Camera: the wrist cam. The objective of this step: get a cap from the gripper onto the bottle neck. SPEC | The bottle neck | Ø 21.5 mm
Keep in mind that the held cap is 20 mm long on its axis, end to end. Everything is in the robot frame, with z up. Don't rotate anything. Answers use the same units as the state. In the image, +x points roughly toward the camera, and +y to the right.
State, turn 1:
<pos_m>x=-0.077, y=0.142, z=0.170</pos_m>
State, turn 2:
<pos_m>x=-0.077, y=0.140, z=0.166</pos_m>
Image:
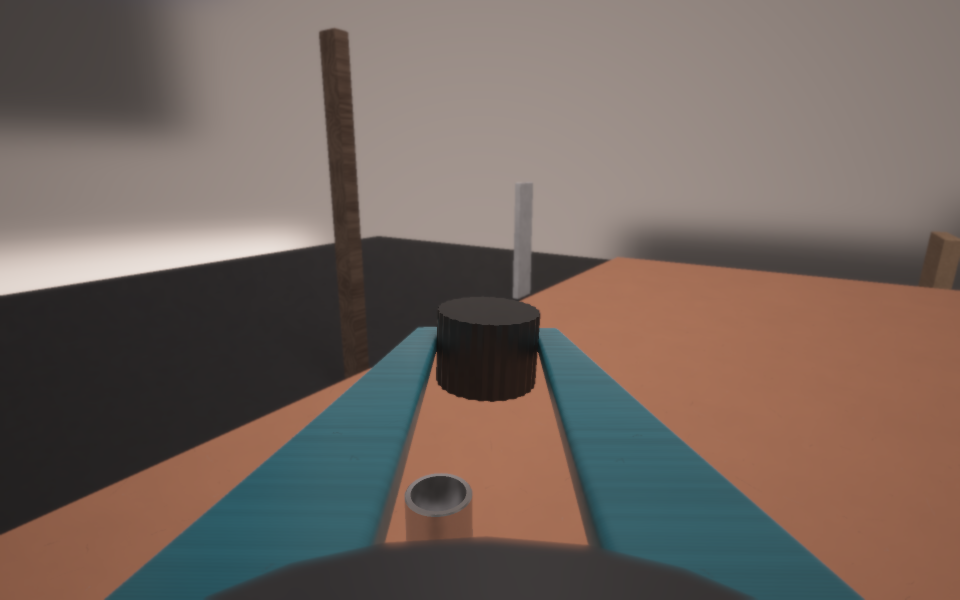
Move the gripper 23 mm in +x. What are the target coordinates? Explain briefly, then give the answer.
Now at x=-0.077, y=0.140, z=0.166
Move by x=0.023, y=0.000, z=0.000
x: -0.077 + 0.023 = -0.054
y: 0.140 + 0.000 = 0.140
z: 0.166 + 0.000 = 0.166
Answer: x=-0.054, y=0.140, z=0.166

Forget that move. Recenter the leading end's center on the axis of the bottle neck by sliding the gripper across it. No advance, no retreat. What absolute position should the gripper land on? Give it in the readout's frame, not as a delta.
x=-0.083, y=0.125, z=0.166
